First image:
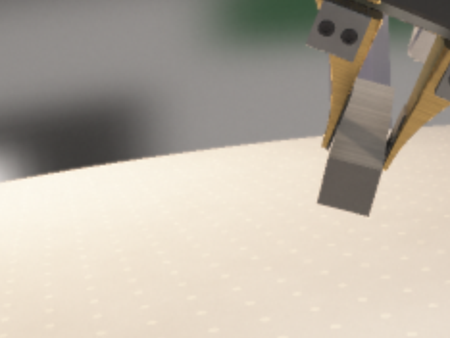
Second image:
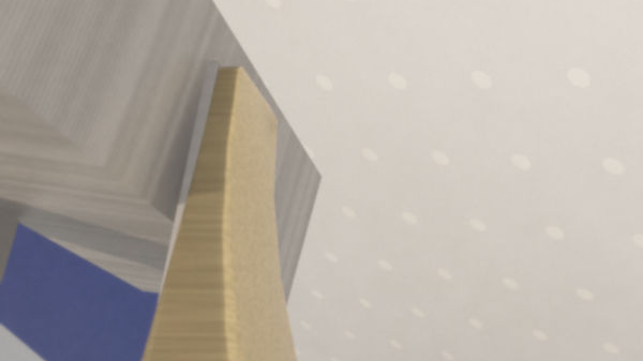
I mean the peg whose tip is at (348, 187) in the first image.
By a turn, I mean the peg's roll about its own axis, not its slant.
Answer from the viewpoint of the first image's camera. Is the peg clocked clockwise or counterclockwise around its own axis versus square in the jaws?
counterclockwise

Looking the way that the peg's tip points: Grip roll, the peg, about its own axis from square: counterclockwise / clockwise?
clockwise

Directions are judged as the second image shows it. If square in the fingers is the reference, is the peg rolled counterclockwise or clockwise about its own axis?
clockwise

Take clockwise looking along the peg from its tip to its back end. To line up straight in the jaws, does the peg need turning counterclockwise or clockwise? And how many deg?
clockwise, 8 degrees
